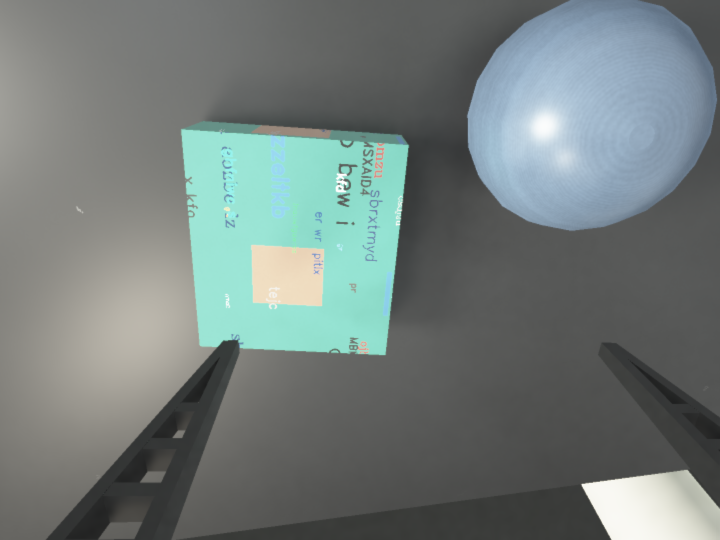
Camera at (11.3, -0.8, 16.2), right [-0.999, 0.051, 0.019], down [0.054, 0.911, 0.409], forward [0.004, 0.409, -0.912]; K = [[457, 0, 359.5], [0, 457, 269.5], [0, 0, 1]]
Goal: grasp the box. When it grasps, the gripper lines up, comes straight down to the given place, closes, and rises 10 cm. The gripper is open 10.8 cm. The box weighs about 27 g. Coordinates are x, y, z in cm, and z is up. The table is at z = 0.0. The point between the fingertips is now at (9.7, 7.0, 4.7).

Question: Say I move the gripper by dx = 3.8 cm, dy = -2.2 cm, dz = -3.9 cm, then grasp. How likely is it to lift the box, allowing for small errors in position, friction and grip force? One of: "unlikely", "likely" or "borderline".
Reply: likely

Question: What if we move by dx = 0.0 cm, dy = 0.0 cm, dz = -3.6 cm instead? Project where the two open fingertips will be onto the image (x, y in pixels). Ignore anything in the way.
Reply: (260, 292) and (552, 294)

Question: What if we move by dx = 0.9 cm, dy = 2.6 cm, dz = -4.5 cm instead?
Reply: (251, 339) and (513, 340)

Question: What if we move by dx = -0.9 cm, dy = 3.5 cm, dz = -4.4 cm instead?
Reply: (297, 356) and (555, 358)
